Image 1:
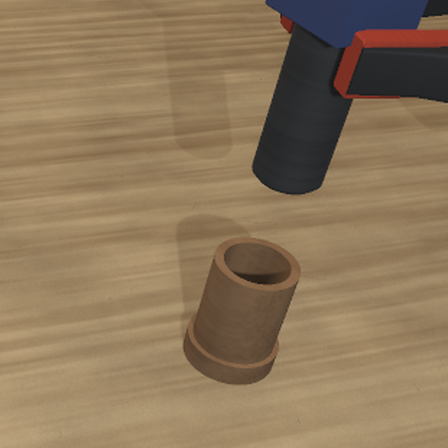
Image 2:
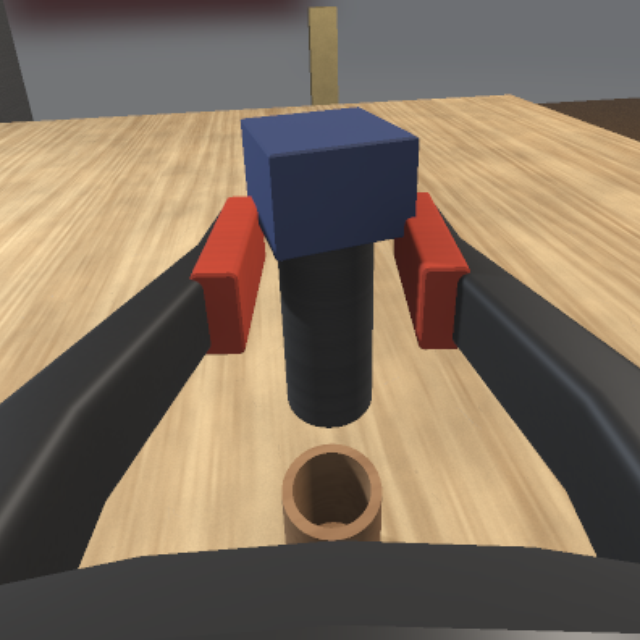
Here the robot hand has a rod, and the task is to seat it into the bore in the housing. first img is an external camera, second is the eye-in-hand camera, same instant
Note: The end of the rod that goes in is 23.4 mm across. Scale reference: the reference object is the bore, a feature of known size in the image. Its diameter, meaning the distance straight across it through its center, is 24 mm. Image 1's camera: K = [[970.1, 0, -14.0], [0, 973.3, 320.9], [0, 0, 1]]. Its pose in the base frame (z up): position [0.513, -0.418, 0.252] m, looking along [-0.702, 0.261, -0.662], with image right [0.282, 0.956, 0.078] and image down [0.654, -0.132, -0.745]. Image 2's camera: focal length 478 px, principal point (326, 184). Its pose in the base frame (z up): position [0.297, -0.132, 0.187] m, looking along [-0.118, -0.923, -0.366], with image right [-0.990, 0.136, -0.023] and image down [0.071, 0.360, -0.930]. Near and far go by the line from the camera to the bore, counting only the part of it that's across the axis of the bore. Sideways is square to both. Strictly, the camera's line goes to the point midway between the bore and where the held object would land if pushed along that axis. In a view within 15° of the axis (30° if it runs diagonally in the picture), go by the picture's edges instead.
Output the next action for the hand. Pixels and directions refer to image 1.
It's lined up and straight, so slide it straight in.
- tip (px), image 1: (285, 178)
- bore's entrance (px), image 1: (257, 263)
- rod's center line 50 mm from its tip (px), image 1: (333, 35)
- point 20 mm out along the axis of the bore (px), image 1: (272, 217)
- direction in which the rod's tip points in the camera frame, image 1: [-0.08, 0.74, 0.66]
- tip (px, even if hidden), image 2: (329, 398)
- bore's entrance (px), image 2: (331, 487)
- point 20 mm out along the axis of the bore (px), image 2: (330, 439)
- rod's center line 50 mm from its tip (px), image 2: (325, 238)
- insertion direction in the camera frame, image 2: [0.02, 0.93, 0.37]
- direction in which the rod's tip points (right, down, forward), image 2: [0.02, 0.93, 0.37]
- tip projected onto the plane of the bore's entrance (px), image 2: (332, 487)
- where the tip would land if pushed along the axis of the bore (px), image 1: (257, 262)

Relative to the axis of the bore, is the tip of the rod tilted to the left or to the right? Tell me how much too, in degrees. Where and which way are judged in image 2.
0°
